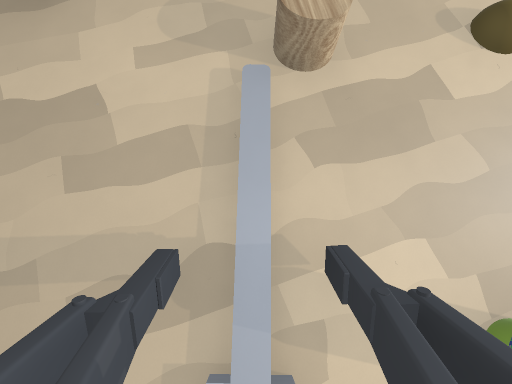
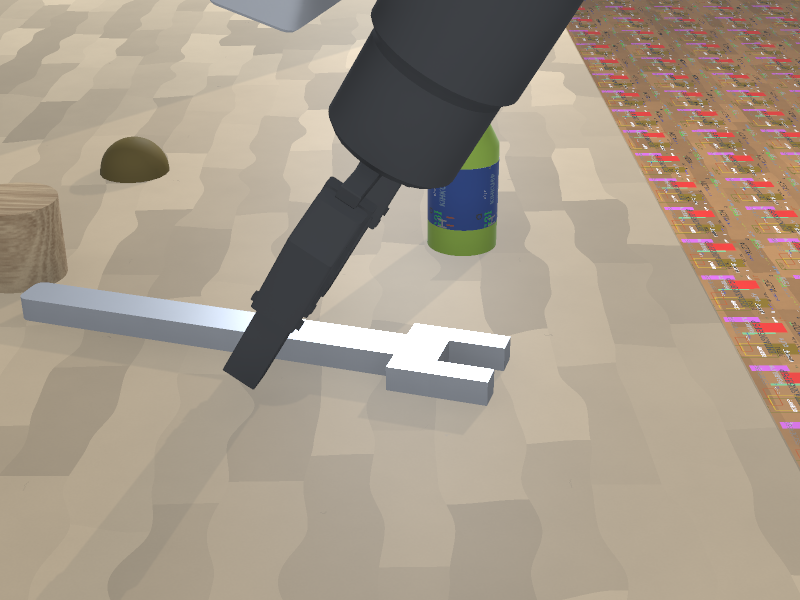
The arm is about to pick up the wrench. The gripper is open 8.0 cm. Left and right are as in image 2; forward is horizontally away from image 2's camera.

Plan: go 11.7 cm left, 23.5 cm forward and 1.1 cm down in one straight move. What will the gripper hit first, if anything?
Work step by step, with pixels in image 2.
Path of the gripper's tip: [280, 325] to [130, 171]
Height above the table: 1.2 cm to 0.1 cm
After 4.2 cm, a finger hits the wrench at [236, 330].
Answer: The wrench
